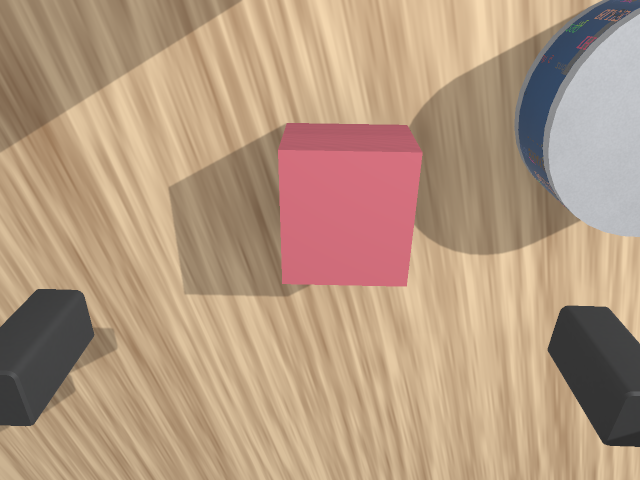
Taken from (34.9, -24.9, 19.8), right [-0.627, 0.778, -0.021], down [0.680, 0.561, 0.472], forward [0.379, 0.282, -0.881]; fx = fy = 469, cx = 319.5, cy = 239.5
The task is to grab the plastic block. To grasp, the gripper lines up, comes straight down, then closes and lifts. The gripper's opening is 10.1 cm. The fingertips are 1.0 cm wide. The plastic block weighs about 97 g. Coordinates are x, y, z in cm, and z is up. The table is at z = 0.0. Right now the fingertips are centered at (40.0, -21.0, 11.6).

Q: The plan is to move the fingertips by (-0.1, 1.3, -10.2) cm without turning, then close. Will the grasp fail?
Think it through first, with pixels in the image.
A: Open fingertips: (230, 178) and (472, 186)
Their height above the table: 1.4 cm
Way in: clear.
The fingers overlap it by 2.4 cm from their tips.
Width at the pads: 5.0 cm
Once gripped, the pads press on it head-on.
Weight: about 97 g
Center of mass: (345, 203), 0.7 cm horizontally from the middle of where it's gripped
The pads can hold that.
Answer: No
